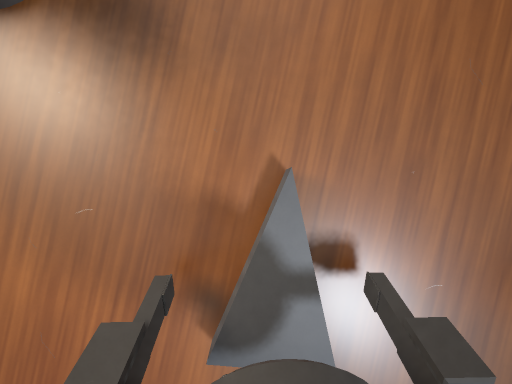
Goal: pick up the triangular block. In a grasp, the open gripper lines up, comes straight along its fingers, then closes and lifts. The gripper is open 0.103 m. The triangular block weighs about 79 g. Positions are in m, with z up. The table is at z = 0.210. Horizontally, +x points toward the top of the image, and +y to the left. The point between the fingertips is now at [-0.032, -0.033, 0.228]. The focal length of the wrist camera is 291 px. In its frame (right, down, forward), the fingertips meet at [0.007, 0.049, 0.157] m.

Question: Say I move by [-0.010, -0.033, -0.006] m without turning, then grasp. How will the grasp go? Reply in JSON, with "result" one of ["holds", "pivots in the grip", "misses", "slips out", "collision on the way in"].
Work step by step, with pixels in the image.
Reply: Open fingertips: [235, 296] and [417, 294]
Their height above the table: 0.011 m
Way in: a finger hits the triangular block at [233, 326].
Answer: {"result": "collision on the way in"}
